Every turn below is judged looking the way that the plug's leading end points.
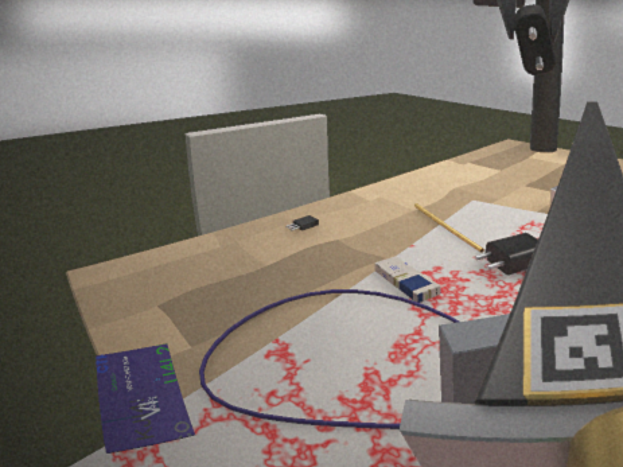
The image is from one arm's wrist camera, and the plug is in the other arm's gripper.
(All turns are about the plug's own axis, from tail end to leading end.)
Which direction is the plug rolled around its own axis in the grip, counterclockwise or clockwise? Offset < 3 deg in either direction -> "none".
clockwise
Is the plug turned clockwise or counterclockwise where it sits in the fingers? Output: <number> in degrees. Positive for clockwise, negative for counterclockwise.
16
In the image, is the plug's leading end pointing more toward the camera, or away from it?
toward
